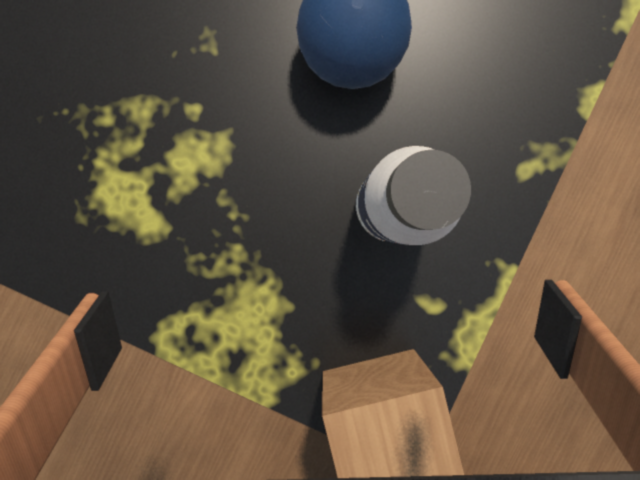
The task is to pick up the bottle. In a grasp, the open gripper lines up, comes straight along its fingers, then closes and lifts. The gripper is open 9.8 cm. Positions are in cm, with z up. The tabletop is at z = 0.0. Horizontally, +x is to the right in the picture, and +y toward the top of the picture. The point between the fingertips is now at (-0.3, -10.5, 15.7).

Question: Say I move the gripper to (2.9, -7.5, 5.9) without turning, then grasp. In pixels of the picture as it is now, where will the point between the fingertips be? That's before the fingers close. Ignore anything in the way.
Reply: (401, 207)

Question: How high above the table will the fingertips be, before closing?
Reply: 5.9 cm

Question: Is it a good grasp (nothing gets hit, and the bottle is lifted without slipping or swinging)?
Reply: Yes.
